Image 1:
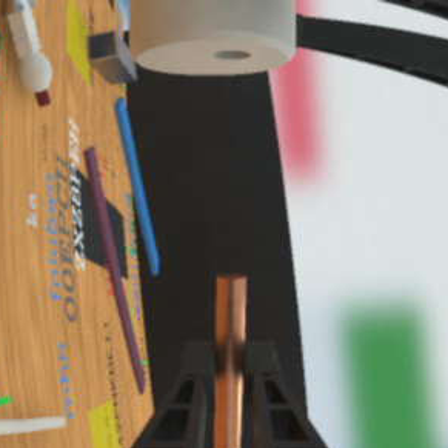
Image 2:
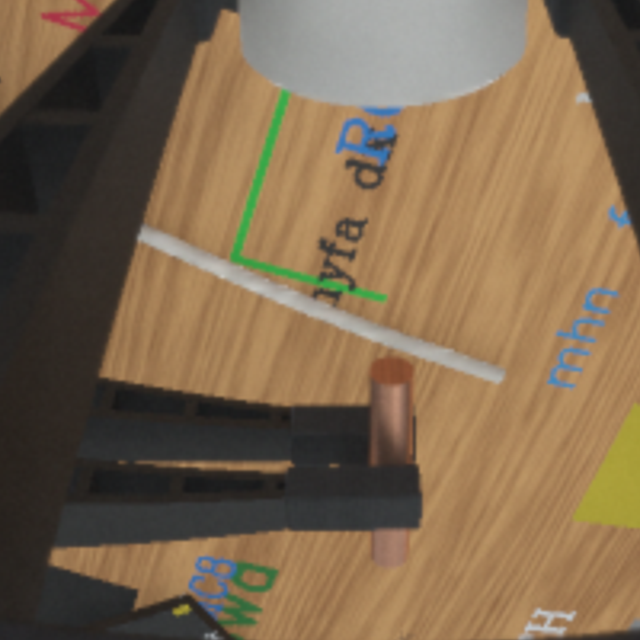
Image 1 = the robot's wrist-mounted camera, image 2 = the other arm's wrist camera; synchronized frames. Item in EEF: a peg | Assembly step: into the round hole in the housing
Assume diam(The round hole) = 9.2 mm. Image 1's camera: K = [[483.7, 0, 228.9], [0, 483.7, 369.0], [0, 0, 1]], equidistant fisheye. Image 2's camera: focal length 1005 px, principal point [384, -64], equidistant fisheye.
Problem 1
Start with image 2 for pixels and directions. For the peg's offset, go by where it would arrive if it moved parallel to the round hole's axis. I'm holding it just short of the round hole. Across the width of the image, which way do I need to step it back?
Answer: To the left.
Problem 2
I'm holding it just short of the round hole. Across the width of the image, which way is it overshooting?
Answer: To the right.
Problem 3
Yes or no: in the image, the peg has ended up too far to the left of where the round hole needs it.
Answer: No
